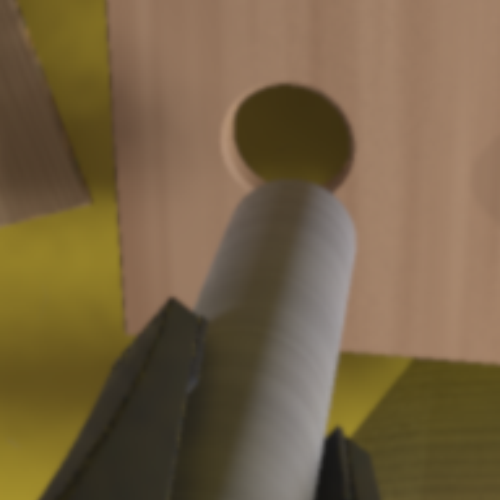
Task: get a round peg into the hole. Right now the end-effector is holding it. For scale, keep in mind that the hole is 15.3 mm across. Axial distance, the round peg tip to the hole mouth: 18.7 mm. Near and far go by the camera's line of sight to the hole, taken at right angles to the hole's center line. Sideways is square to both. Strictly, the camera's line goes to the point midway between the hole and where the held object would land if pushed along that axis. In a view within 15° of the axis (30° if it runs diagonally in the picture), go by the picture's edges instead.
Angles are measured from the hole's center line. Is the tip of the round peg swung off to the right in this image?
No.
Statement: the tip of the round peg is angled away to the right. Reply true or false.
false
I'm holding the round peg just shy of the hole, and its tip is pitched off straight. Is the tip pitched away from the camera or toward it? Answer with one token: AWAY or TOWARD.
AWAY
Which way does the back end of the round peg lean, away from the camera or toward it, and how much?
Toward the camera, 5 degrees.
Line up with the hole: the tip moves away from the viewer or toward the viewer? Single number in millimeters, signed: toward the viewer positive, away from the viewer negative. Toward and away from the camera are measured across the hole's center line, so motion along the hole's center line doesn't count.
1.8
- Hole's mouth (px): (287, 144)
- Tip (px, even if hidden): (293, 234)
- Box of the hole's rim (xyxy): [226, 85, 349, 202]
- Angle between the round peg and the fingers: 10 degrees
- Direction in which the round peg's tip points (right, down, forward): [0.13, -0.44, 0.89]
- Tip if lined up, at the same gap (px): (259, 204)
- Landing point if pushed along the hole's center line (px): (317, 172)
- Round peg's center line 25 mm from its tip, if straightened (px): (250, 341)
